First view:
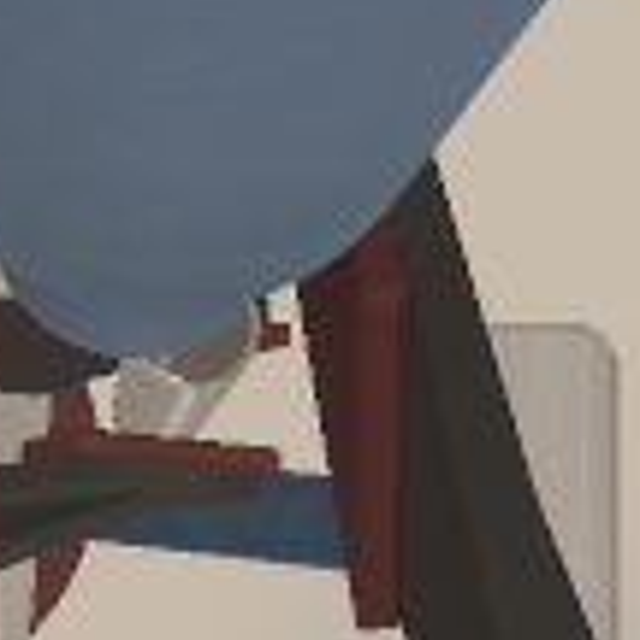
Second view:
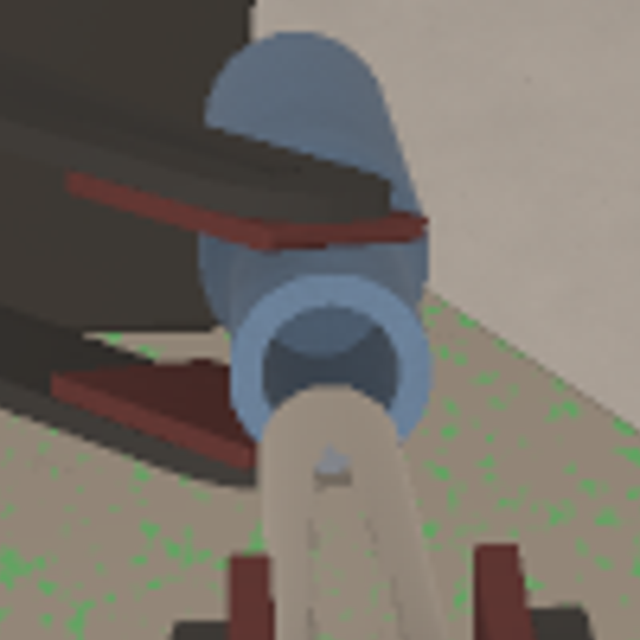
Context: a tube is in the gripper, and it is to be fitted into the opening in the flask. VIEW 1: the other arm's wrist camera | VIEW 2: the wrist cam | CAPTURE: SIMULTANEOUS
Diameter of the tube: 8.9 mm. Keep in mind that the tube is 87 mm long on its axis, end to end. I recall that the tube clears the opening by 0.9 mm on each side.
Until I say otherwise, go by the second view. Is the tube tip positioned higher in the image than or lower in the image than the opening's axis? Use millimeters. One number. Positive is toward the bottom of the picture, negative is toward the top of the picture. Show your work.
Tip at (330, 455), opening at (330, 373)
Gap along the axis ≈ 44.2 mm
Pushed straight in, it lands at (312, 309)
Its miss has a component of 64.4 px toward the top of the picture
Scale that way ≈ 12.85 px/mm
Offset = 64.4 / 12.85 = 5.0 mm
Final answer: -5.0
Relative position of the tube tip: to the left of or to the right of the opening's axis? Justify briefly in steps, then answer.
Tip at (330, 455), opening at (330, 373)
Gap along the axis ≈ 44.2 mm
Pushed straight in, it lands at (312, 309)
Its miss has a component of 18.7 px to the left
Scale that way ≈ 13.15 px/mm
Offset = 18.7 / 13.15 = 1.4 mm
Final answer: left
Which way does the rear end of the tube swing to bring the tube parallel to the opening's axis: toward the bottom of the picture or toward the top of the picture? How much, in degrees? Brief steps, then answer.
Tip at (330, 455)
30 mm back along its center line: (351, 597)
If it were straight, that would be at (347, 597)
The difference has a component of 0.0 px toward the top of the picture
At about 18.1 px/mm, that's 0.0 / 18.1 = 0.0 mm
Its rear end leans asin(0.0 / 30) = 0° that way
Final answer: 0°
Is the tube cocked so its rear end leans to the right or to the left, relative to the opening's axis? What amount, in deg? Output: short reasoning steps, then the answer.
Tip at (330, 455)
30 mm back along its center line: (351, 597)
If it were straight, that would be at (347, 597)
The difference has a component of 4.4 px to the right
At about 18.92 px/mm, that's 4.4 / 18.92 = 0.2 mm
Its rear end leans asin(0.2 / 30) = 0° that way
Final answer: 0°
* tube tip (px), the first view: (194, 327)
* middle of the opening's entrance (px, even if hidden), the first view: (134, 211)
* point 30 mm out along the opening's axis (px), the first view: (124, 278)
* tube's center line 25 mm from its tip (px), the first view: (181, 357)
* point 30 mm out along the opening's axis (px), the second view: (344, 474)
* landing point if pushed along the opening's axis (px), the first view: (228, 241)
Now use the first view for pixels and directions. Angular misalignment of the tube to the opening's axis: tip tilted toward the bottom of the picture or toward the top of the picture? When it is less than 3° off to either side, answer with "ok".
ok
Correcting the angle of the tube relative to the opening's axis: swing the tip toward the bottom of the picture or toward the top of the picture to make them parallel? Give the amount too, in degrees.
0°
